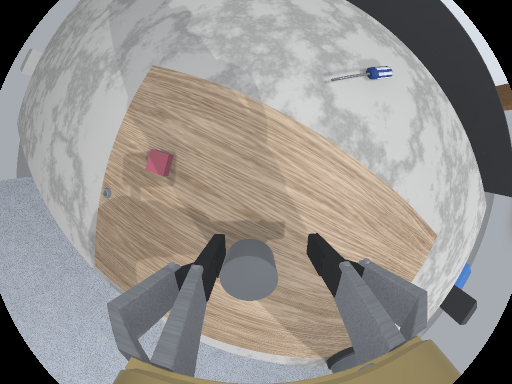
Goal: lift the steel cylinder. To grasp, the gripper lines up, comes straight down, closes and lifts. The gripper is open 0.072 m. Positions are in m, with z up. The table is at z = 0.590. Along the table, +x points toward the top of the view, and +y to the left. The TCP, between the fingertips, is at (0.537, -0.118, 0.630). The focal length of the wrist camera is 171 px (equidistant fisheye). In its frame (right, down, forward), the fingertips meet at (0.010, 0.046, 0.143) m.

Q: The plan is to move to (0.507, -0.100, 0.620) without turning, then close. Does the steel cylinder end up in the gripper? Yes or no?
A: Yes

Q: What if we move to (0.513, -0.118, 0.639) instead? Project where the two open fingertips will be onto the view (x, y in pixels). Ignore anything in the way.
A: (225, 273) and (307, 271)

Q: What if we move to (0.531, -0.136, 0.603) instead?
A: (248, 239) and (316, 237)
